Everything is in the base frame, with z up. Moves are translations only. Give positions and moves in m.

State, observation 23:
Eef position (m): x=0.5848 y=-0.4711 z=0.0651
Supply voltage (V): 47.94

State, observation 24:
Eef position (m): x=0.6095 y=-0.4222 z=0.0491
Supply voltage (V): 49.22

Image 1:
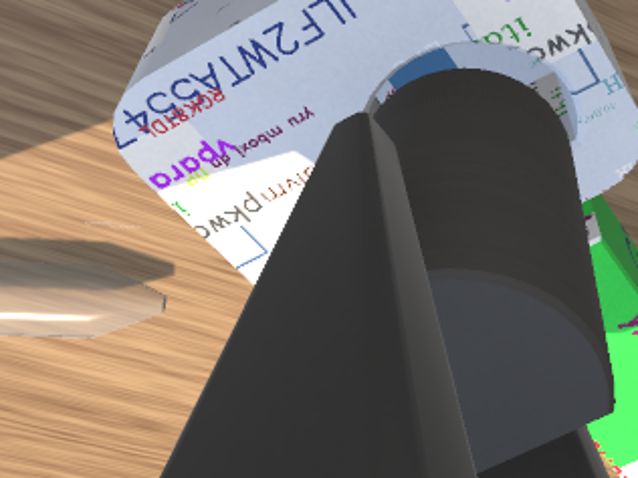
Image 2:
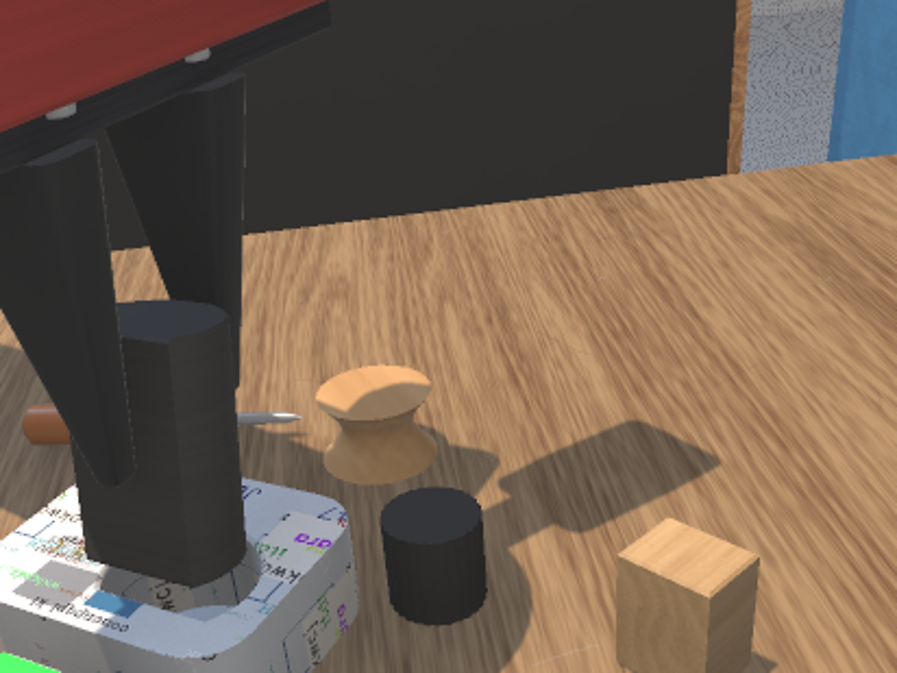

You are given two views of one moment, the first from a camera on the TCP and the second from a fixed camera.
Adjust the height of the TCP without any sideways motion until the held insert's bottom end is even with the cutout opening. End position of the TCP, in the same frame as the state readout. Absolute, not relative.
x=0.6095 y=-0.4222 z=0.0450
